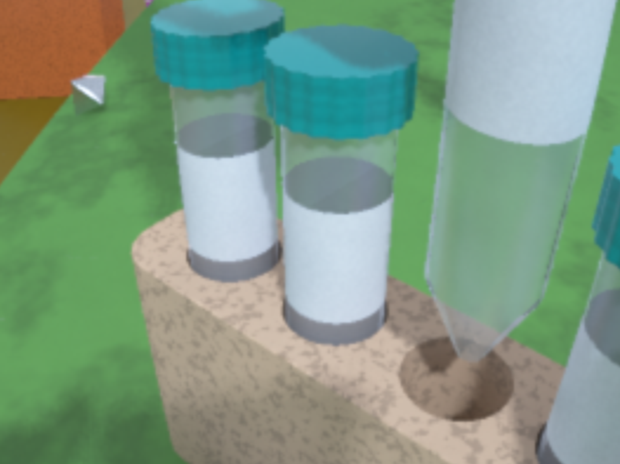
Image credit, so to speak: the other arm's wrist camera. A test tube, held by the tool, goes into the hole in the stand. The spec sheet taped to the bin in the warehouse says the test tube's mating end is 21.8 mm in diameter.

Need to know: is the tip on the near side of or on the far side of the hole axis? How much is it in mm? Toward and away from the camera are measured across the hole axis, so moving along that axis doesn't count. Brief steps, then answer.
Tip at (470, 351), hole at (456, 377)
Gap along the axis ≈ 8.0 mm
Pushed straight in, it lands at (464, 379)
Its miss has a component of 0.9 px to the near side
Scale that way ≈ 3.49 px/mm
Offset = 0.9 / 3.49 = 0.3 mm
Answer: Near side, 0.3 mm
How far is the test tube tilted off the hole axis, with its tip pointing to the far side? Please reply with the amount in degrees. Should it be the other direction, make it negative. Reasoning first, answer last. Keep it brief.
Tip at (470, 351)
50 mm back along its center line: (513, 128)
If it were straight, that would be at (512, 119)
The difference has a component of 8.3 px to the near side
At about 2.72 px/mm, that's 8.3 / 2.72 = 3.1 mm
Its top leans asin(3.1 / 50) = 4° that way, so its tip points to the far side
Answer: 4
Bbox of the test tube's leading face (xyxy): [456, 341, 483, 361]
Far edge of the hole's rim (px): (464, 338)
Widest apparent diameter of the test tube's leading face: 28 px
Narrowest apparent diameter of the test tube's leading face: 20 px
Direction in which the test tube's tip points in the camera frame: [0.00, 0.70, 0.72]
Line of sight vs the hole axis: 45 degrees
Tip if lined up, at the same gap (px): (462, 349)
